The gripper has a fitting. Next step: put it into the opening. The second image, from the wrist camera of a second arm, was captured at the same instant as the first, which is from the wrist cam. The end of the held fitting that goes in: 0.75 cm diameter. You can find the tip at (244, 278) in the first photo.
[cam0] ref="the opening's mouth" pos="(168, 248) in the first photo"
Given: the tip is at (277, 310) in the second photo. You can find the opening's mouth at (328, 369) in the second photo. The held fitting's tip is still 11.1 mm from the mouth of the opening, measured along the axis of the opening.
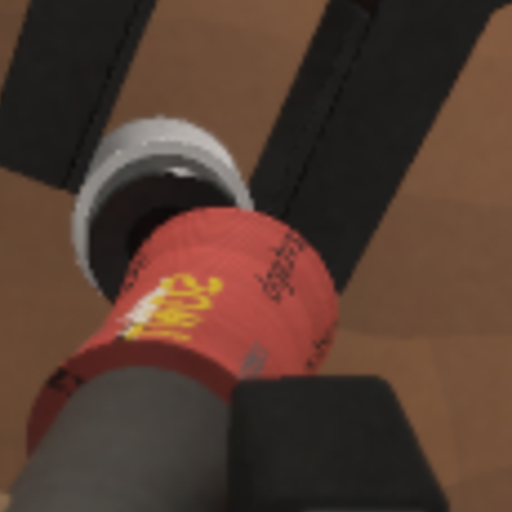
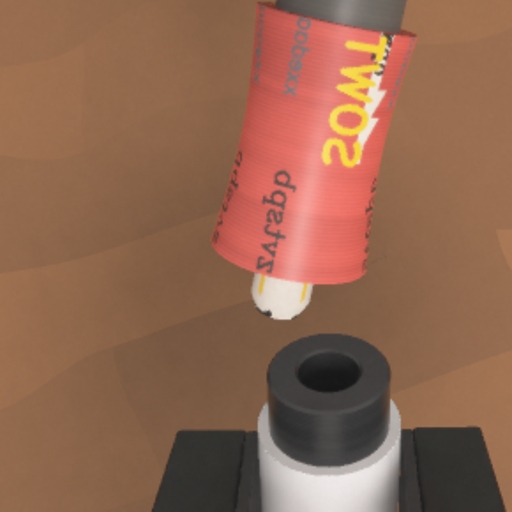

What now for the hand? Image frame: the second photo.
Swing the fitting's back end 13 degrees left and 12 degrees towards the camera, pivoting on its tip. Shift the fitting 6.5 mm right and 1.9 mm away from the camera. Then guide it straight in.
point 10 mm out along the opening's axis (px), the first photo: (173, 272)
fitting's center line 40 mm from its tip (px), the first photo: (143, 474)
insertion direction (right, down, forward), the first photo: [0.01, -0.26, 0.96]
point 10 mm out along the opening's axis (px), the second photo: (328, 306)
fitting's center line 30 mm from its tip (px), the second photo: (325, 79)
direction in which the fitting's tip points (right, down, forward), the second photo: [-0.21, 0.97, 0.15]
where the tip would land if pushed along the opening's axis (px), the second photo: (279, 381)
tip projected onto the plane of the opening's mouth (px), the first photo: (234, 251)
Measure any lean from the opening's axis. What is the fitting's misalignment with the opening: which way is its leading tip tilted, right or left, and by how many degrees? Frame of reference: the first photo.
Right, 16 degrees
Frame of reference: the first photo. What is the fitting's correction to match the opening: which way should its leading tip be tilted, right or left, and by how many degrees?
Left, 16 degrees
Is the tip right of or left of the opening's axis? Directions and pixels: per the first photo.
right
